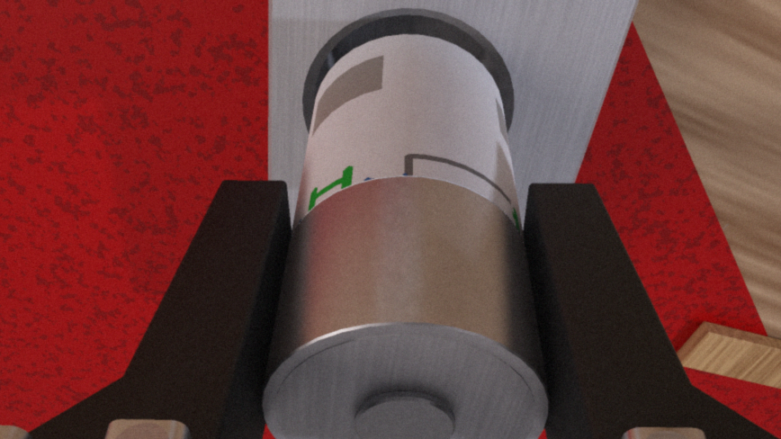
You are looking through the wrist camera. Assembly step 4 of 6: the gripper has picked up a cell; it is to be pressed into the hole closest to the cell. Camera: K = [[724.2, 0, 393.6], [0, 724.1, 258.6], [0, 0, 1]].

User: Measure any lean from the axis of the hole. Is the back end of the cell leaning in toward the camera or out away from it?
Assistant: away
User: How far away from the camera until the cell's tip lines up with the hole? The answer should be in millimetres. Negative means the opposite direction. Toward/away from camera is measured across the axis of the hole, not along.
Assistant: 0.0
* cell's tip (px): (408,121)
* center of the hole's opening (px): (408,110)
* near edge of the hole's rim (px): (409,20)
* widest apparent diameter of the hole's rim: 189 px
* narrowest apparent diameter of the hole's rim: 166 px
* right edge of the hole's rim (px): (502,111)
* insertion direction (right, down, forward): [0.02, -0.67, 0.74]
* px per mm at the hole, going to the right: 5.6
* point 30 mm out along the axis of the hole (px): (406,216)
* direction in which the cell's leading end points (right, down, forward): [0.02, -0.70, 0.72]
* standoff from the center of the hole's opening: 3.4 mm
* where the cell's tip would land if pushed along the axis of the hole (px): (408,110)
